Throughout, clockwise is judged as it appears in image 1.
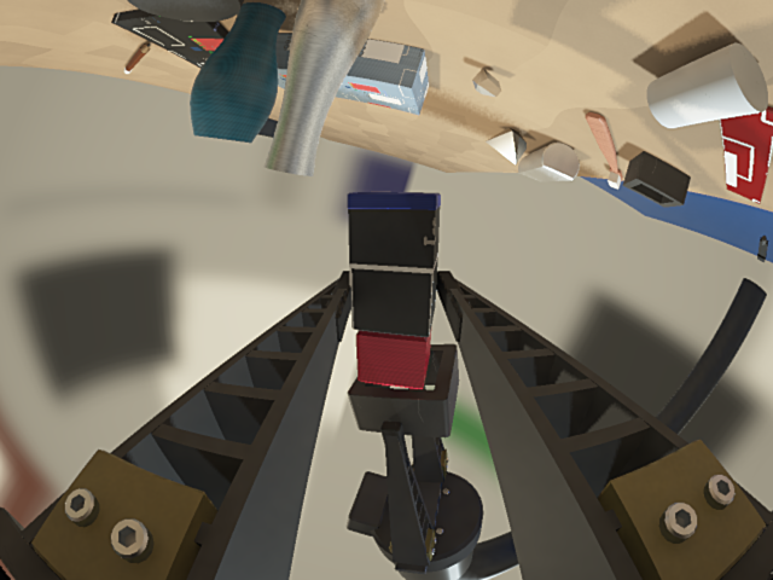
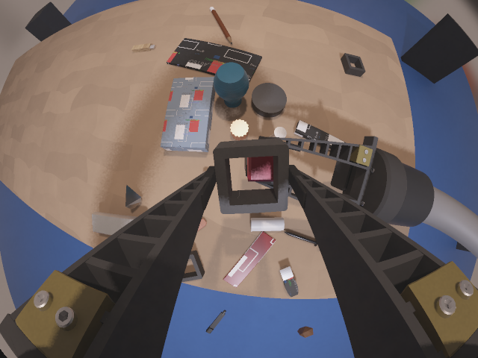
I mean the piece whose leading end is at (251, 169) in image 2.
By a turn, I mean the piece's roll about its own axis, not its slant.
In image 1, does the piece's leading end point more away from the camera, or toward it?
Toward
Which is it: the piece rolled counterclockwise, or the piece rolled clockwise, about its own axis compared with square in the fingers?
Clockwise
